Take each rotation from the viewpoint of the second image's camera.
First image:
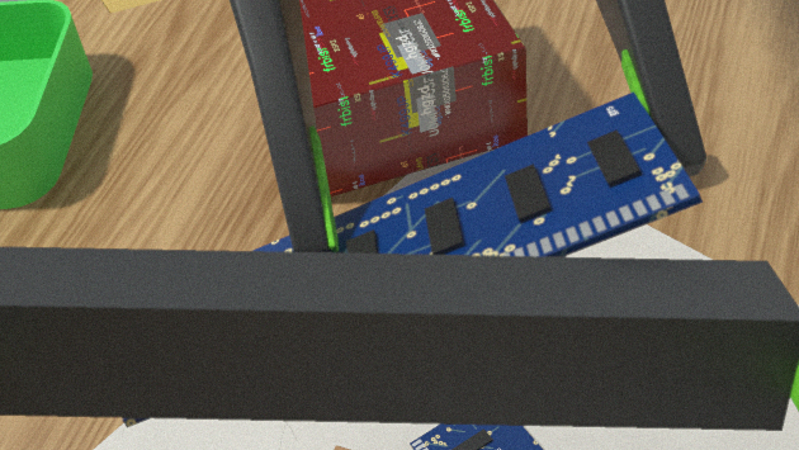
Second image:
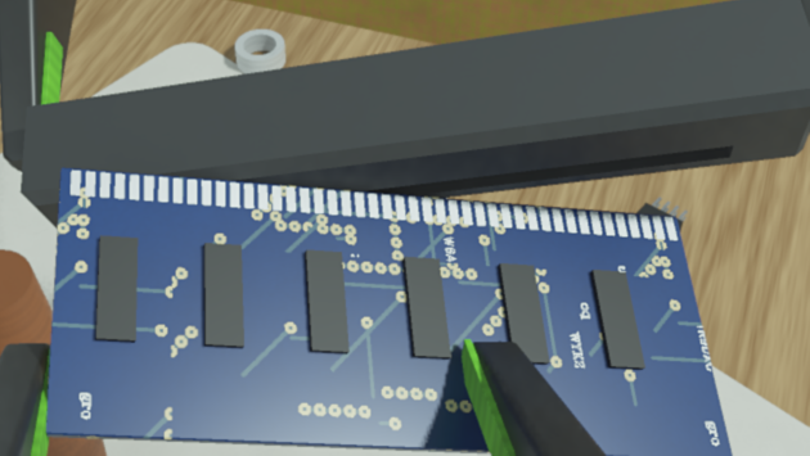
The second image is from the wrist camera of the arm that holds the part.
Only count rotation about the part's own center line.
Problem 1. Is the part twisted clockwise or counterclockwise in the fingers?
Clockwise
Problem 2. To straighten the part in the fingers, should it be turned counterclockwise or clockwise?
Counterclockwise
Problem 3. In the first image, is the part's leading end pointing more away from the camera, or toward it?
Toward
